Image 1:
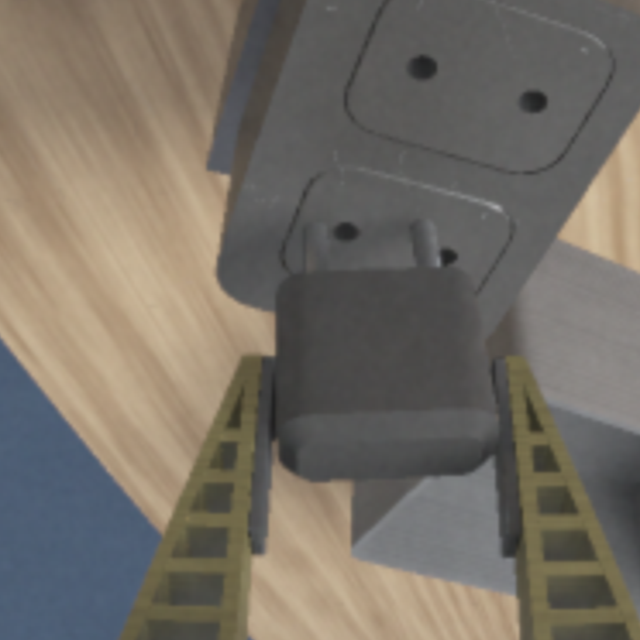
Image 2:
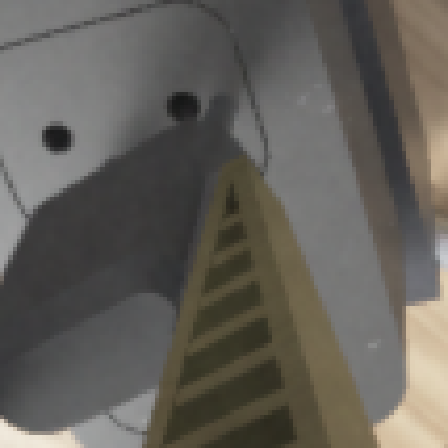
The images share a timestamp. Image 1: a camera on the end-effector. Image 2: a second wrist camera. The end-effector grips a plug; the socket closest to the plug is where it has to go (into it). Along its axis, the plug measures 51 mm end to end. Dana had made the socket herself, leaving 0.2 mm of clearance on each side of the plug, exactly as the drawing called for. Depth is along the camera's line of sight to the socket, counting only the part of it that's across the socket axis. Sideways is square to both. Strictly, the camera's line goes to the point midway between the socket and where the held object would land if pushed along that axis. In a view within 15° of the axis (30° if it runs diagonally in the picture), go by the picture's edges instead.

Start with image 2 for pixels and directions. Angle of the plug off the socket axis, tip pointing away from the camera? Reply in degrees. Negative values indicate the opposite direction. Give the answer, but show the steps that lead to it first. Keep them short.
If it were straight, the plug would be seen about 26° from end-on
It's seen about 31° from end-on
Its rear end leans 31 - 26 = 5° away from the camera, so its tip points toward the camera
So: -5
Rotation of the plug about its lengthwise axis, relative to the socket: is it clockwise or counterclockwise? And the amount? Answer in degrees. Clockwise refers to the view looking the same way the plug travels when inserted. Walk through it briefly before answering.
Across its tip, its midline runs from [160, 126] to [178, 149]
Matched to the socket, that would run from [164, 125] to [174, 150]
So it's rolled about 18° counterclockwise
So: Counterclockwise, 18 degrees
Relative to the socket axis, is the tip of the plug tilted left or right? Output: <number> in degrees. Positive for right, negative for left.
0
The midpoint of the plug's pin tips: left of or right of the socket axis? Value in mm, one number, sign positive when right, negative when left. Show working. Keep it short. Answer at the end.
Tip at [169, 137], socket at [119, 123]
Gap along the axis ≈ 1.0 mm
Pushed straight in, it lands at [170, 134]
Its miss has a component of 51.7 px right
Scale that way ≈ 7.13 px/mm
Offset = 51.7 / 7.13 = 7.3 mm
So: 7.3
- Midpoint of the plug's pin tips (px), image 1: [368, 226]
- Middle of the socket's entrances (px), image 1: [395, 244]
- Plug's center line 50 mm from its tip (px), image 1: [389, 457]
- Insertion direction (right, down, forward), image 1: [0.02, -0.79, 0.61]
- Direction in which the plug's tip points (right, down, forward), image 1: [-0.06, -0.76, 0.64]
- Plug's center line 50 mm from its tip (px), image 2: [85, 364]
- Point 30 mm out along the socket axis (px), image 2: [74, 225]
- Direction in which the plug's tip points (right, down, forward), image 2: [0.13, -0.61, 0.78]
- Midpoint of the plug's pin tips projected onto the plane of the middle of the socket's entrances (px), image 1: [368, 223]
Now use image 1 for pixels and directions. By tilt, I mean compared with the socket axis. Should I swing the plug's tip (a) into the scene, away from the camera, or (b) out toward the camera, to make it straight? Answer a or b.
b
